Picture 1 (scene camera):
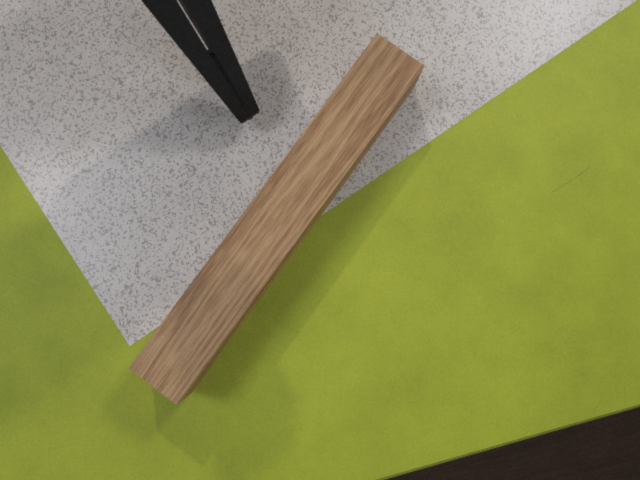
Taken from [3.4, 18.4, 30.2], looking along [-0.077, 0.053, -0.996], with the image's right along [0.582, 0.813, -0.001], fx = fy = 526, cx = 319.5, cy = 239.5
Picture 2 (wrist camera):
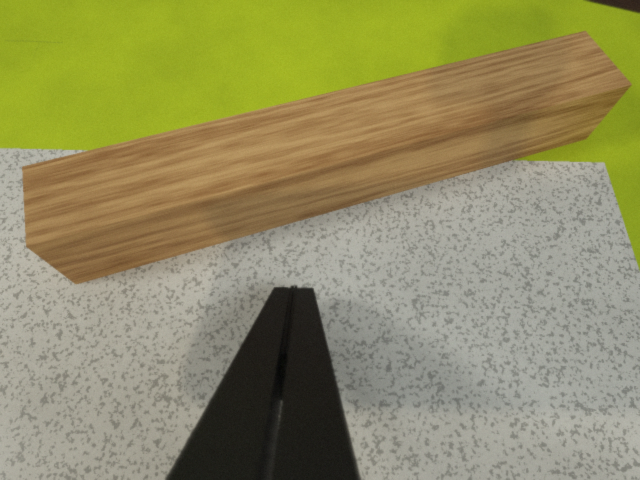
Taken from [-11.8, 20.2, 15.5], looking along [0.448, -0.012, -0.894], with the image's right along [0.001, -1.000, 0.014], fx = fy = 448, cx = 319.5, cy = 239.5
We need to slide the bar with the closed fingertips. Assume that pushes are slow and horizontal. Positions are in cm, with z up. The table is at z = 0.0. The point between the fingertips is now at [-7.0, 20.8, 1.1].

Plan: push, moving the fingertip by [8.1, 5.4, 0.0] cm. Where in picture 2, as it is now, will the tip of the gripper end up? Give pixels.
[168, 116]

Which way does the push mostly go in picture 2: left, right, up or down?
up

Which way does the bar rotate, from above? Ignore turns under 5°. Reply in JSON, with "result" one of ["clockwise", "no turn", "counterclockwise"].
{"result": "clockwise"}

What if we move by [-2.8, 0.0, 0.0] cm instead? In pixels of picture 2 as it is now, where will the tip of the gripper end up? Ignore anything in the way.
[291, 390]
